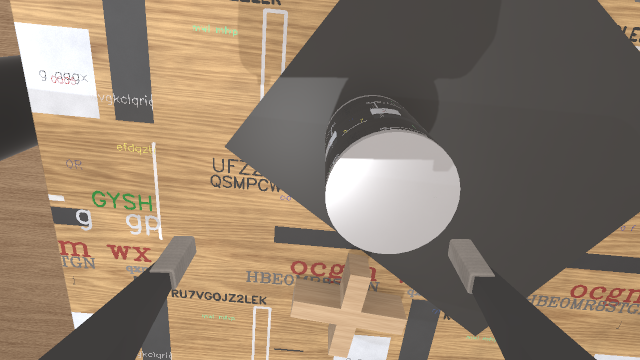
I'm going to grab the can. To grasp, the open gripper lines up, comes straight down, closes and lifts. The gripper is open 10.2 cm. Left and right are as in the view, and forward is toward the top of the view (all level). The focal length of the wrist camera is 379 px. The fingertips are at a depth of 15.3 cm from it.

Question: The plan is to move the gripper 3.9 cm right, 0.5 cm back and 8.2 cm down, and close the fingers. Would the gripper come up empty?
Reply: No
